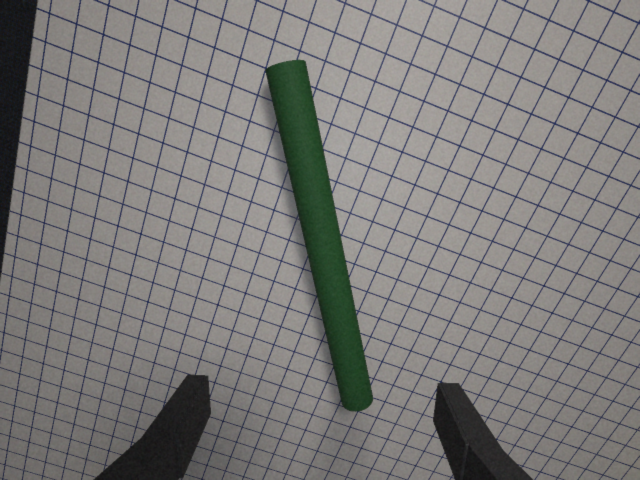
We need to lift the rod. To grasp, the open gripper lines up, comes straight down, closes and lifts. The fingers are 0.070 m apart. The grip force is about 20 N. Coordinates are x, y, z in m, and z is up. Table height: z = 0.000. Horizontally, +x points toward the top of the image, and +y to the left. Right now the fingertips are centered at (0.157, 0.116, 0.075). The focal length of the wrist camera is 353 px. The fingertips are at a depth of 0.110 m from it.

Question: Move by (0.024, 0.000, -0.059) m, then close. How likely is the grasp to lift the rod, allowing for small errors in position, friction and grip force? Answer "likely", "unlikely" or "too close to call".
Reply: unlikely
